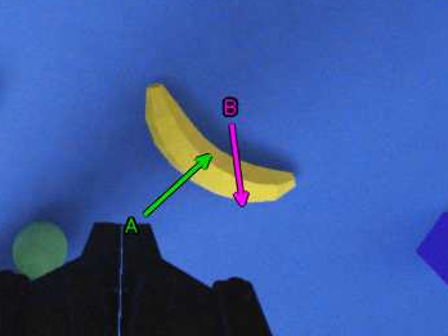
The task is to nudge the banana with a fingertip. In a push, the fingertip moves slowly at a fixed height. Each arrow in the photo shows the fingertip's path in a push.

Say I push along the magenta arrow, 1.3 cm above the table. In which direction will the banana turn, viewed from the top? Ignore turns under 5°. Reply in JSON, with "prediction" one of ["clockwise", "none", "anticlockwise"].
{"prediction": "clockwise"}

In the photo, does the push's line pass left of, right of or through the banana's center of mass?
Right of it

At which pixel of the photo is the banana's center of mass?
(210, 159)

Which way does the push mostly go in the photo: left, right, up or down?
down

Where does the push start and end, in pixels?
From (231, 125) to (242, 204)
